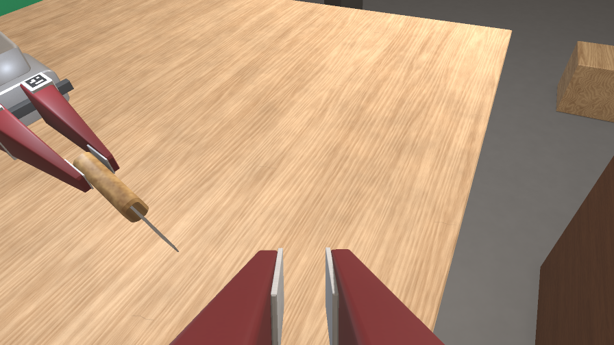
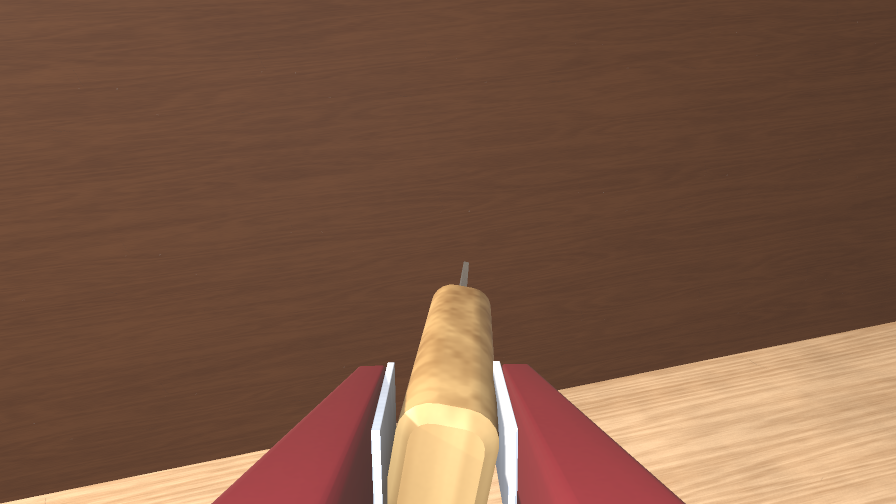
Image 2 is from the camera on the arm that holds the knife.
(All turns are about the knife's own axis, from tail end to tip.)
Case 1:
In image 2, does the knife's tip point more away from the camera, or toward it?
away
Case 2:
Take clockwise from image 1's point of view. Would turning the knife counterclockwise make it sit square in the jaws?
no
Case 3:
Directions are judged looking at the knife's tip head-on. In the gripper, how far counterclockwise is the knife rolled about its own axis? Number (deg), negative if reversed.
10
